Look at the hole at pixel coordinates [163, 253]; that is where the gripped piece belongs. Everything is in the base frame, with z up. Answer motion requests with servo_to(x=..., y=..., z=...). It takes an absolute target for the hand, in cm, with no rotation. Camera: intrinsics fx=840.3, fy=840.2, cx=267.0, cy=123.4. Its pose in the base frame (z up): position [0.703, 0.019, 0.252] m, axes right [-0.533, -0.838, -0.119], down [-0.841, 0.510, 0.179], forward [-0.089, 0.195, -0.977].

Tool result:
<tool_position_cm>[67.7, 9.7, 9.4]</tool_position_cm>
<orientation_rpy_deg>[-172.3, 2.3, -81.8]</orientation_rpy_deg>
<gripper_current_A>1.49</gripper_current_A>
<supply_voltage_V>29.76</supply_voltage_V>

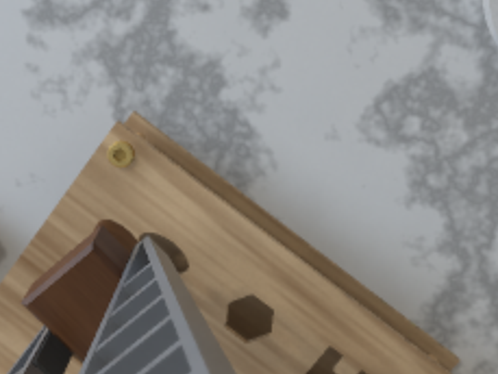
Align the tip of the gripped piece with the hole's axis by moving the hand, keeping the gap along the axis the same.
servo_to(x=66.8, y=9.4, z=9.4)
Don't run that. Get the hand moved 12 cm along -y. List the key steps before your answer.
Now at [67.7, 9.7, 9.4]
Move by [0.0, -12.0, 0.0]
x: 67.7 + 0.0 = 67.7
y: 9.7 - 12.0 = -2.3
z: 9.4 + 0.0 = 9.4
So: servo_to(x=67.7, y=-2.3, z=9.4)
